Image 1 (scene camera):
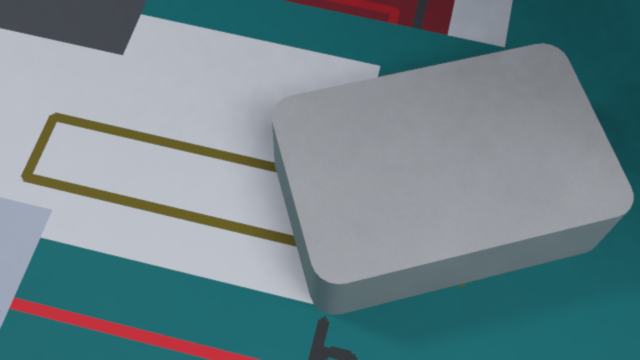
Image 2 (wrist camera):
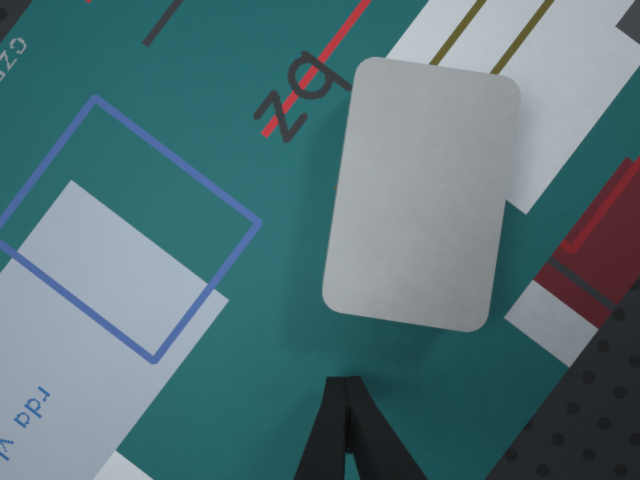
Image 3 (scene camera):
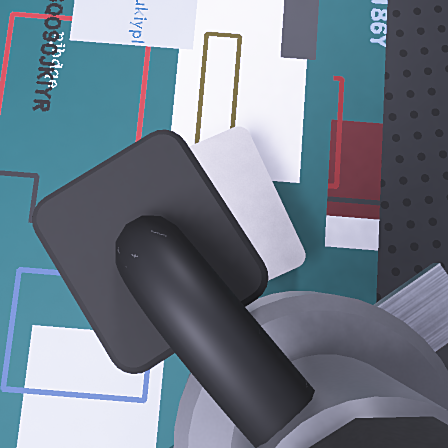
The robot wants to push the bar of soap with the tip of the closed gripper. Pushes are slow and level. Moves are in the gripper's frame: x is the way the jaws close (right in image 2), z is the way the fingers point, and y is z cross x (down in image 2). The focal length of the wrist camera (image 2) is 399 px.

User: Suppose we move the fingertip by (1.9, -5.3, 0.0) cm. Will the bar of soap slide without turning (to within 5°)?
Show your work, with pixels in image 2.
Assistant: The push goes from (344, 396) to (391, 256).
In image 2, it goes mostly up.
The center of mass is at (412, 198).
The push's line passes through the center of mass.
Pushing up, through the center of mass, slides it with almost no turn.
Answer: Yes.

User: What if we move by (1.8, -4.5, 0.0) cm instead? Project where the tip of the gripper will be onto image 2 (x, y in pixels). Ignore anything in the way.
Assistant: (389, 277)

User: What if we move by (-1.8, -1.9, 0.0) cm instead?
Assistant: (296, 348)

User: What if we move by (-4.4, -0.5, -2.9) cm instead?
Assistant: (206, 417)
